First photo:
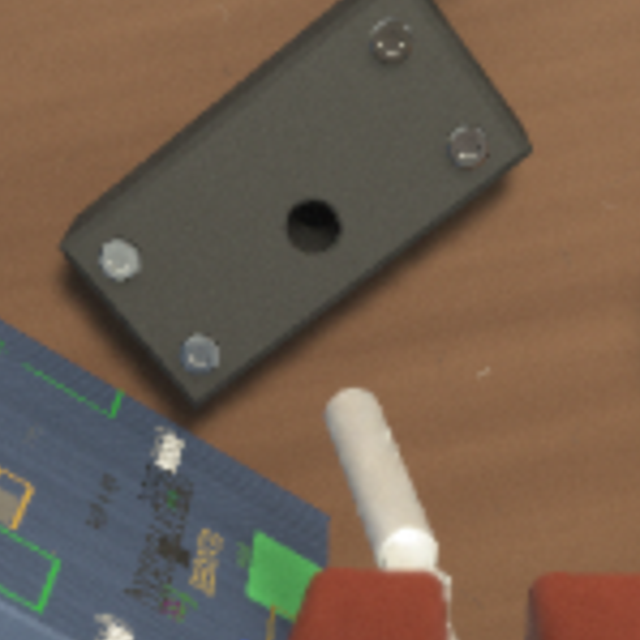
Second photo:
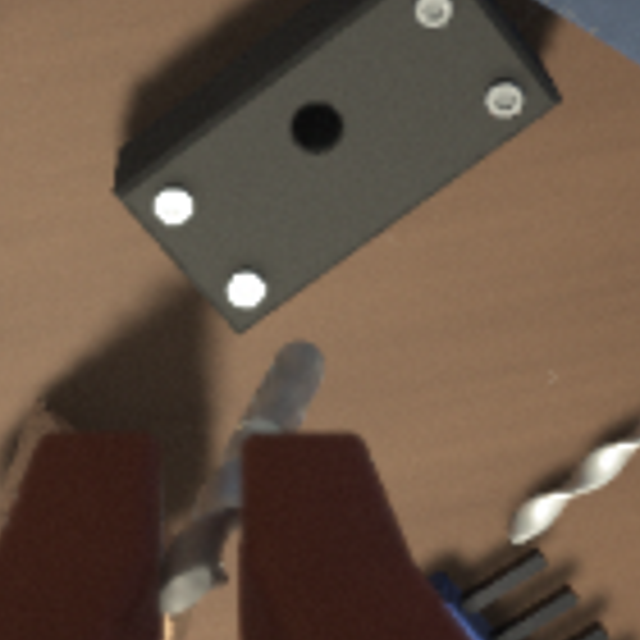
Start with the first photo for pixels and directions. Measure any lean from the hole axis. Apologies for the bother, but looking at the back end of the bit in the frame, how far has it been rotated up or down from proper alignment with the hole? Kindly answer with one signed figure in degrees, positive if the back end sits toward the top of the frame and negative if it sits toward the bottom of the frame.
-9°
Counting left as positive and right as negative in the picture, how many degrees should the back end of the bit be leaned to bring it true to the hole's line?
11°
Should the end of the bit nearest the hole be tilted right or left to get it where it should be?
right
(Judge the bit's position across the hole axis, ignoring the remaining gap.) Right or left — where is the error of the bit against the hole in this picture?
Right
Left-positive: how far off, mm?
-5.1 mm
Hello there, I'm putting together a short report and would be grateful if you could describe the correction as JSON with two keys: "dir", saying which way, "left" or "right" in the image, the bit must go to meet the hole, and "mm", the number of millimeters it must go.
{"dir": "left", "mm": 5.1}
